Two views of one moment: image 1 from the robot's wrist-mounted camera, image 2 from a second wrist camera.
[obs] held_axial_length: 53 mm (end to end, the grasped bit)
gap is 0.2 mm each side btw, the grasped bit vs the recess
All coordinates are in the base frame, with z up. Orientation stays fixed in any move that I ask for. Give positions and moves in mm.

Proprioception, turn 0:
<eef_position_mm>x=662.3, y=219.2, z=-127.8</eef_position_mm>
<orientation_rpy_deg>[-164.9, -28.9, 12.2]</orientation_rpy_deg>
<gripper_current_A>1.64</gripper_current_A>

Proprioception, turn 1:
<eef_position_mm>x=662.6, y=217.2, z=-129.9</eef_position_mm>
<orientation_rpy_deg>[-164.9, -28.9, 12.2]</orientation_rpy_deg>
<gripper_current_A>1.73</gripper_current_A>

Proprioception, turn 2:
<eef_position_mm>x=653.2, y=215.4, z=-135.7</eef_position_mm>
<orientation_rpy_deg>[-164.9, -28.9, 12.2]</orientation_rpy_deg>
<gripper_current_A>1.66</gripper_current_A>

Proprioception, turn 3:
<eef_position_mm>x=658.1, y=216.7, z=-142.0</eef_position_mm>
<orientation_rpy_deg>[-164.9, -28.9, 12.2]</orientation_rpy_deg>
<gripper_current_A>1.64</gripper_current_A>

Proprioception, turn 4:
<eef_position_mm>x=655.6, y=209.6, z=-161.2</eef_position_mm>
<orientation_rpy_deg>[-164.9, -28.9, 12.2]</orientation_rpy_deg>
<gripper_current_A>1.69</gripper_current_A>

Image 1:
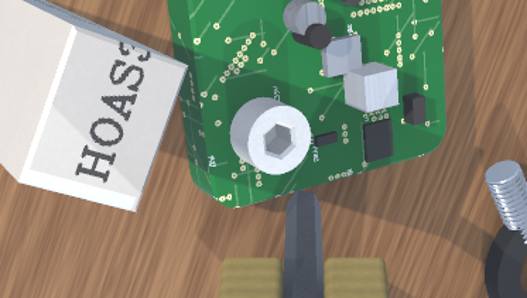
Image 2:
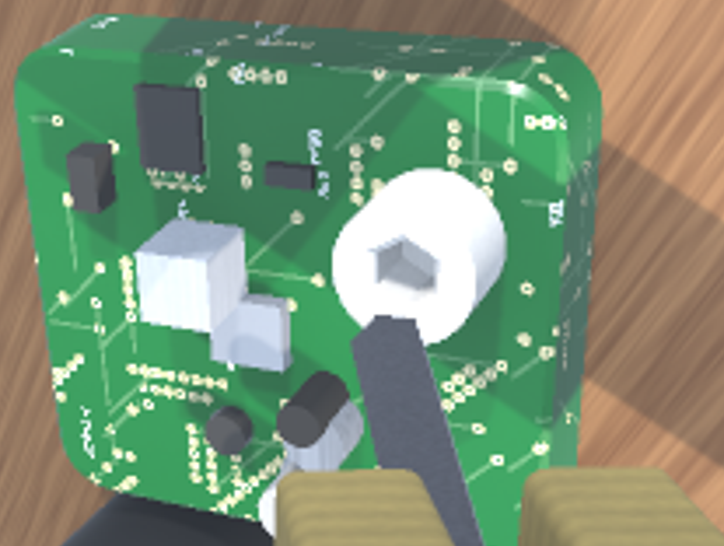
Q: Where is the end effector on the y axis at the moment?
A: 209.6 mm
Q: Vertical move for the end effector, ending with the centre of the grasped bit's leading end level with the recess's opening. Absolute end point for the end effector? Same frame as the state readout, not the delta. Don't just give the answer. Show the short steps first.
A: Now at x=655.6, y=209.6, z=-161.2
Move by x=0.0, y=0.0, z=-23.1
x: 655.6 + 0.0 = 655.6
y: 209.6 + 0.0 = 209.6
z: -161.2 - 23.1 = -184.3
Answer: x=655.6, y=209.6, z=-184.3
